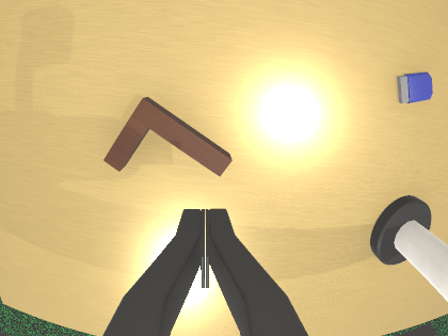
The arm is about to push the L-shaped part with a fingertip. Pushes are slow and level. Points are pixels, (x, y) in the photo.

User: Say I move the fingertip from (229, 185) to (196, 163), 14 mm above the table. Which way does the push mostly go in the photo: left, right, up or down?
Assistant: left

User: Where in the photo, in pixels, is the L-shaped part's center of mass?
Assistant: (163, 137)

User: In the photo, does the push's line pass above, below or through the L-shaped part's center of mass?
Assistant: Through it

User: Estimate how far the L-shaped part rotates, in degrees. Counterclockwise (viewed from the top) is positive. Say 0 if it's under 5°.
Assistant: 0
